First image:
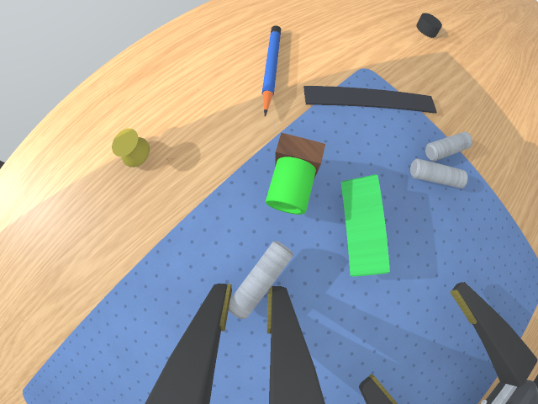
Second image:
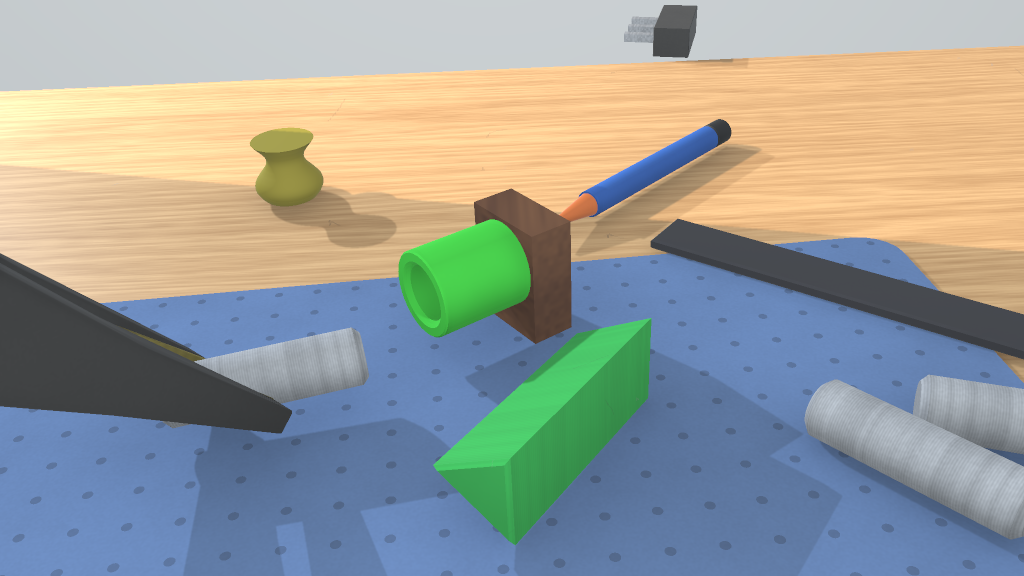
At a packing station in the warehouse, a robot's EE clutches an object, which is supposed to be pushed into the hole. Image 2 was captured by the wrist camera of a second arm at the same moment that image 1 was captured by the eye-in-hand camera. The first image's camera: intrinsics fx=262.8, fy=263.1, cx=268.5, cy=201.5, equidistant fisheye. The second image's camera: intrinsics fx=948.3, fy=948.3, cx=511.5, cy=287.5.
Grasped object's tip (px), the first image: (284, 246)
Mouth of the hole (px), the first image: (285, 207)
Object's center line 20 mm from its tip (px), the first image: (262, 276)
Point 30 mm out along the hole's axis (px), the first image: (270, 263)
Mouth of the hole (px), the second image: (421, 295)
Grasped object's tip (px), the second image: (364, 354)
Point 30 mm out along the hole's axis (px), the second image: (308, 341)
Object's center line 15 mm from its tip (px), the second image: (299, 369)
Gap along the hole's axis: 19.3 mm
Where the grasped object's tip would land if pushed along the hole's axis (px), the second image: (434, 324)
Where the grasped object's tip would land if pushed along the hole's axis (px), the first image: (293, 212)
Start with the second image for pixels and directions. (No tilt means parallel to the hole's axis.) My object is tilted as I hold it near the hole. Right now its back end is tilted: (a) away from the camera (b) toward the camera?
a
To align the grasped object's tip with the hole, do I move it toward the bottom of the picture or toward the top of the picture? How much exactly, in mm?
7.8 mm up
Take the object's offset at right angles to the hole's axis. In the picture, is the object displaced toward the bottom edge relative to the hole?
Yes
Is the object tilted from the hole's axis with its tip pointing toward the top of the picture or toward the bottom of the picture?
Down
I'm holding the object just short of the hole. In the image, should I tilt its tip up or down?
Up
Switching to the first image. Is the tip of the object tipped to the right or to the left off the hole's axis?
Right
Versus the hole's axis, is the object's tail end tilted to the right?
No
